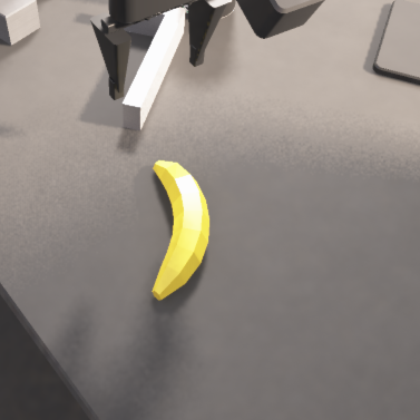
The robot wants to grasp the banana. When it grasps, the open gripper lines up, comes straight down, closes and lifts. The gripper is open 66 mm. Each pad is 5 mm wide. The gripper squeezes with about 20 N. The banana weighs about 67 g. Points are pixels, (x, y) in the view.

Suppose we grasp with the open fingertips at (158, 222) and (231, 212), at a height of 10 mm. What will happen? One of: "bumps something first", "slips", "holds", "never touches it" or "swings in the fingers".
holds
